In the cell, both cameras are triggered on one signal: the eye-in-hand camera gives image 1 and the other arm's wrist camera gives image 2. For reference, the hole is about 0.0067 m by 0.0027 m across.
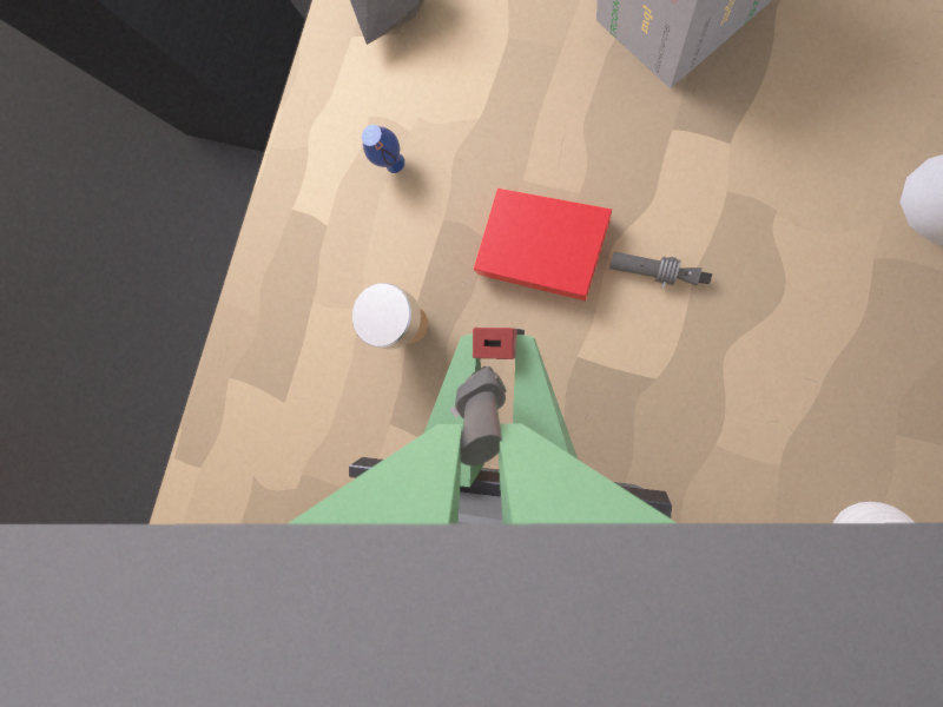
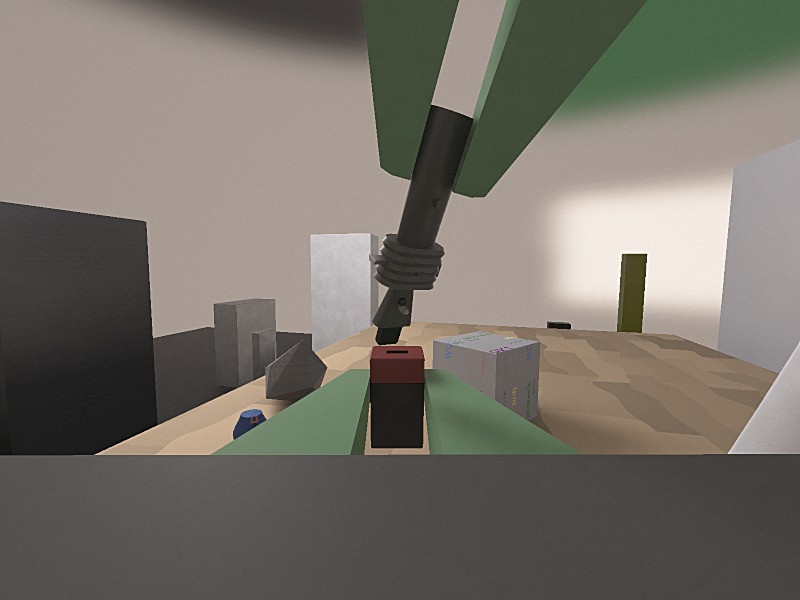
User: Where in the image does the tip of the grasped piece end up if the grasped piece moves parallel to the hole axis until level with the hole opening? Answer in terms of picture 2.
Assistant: [386, 364]
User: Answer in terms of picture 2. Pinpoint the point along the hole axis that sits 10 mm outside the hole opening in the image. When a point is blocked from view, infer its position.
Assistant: [397, 320]
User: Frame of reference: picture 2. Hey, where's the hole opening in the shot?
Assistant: [397, 352]
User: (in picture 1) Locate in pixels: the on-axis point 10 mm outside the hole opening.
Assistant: [486, 343]
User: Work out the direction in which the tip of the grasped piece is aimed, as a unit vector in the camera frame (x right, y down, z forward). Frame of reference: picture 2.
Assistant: [-0.26, 0.87, 0.41]
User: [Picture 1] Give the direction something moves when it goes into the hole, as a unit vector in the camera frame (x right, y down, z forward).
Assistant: [0.27, -0.03, 0.96]
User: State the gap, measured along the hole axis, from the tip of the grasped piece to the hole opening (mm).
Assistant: 6.5
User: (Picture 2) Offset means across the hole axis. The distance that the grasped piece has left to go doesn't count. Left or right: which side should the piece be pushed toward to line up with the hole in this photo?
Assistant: right
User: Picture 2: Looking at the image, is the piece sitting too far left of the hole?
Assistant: Yes
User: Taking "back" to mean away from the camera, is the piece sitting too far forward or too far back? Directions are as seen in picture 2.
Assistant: too far forward
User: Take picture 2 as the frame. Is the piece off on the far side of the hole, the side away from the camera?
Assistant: No
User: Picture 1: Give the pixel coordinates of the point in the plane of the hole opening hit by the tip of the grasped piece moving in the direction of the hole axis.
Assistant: [484, 370]
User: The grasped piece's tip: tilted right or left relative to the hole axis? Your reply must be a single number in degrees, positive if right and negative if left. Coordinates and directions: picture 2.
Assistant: -14
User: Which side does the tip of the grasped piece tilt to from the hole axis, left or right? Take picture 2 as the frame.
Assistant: left
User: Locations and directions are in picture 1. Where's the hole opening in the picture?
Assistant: [492, 343]
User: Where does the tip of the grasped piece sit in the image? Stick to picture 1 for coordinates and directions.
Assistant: [479, 371]
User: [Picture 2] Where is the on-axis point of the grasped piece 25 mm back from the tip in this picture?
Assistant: [410, 258]
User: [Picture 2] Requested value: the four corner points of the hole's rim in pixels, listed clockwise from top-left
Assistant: [386, 350], [408, 350], [408, 353], [386, 353]
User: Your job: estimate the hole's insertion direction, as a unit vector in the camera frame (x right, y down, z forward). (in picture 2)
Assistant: [0.00, 0.98, 0.19]
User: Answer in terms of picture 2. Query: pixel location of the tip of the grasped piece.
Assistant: [385, 342]
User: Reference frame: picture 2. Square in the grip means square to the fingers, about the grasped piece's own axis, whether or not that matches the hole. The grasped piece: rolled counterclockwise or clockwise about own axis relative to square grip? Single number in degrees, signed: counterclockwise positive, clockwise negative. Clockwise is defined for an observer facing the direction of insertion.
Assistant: 32
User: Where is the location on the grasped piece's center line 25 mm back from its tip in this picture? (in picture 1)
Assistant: [480, 397]
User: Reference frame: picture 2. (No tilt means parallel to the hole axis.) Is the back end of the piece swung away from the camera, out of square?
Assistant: No
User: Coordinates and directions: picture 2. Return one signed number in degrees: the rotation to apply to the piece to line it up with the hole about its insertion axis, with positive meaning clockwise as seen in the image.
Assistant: 32
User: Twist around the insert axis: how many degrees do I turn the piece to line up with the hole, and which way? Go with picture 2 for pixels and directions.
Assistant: 32°, clockwise
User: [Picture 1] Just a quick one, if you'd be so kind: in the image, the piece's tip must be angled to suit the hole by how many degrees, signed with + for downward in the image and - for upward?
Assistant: +14°
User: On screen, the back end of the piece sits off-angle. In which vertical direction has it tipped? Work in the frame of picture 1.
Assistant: Down
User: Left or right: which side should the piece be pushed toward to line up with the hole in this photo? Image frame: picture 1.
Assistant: right
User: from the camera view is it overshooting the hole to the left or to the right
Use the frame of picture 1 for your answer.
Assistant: to the left
